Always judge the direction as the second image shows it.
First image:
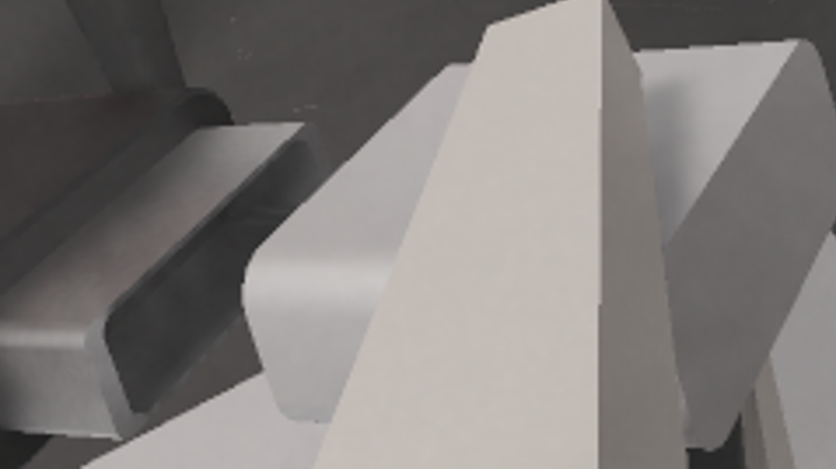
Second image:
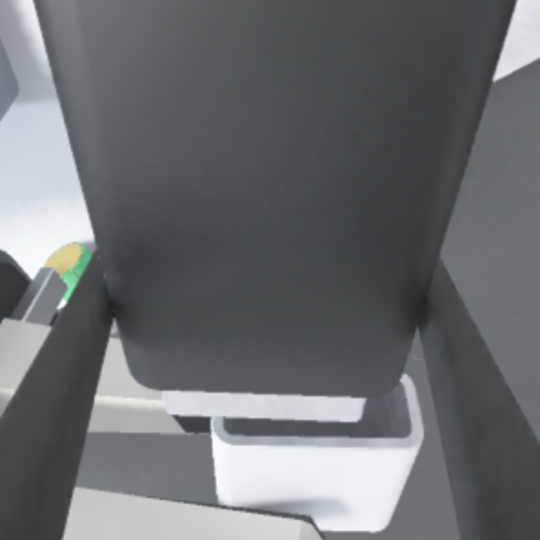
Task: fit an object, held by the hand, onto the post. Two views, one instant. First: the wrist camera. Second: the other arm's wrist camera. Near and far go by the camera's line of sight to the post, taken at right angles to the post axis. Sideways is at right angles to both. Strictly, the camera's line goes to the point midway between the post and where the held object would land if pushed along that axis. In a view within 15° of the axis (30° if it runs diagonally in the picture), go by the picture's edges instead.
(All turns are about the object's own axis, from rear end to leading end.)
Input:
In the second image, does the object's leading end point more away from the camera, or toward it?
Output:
toward
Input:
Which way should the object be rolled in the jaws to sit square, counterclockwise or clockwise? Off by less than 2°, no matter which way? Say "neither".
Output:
clockwise
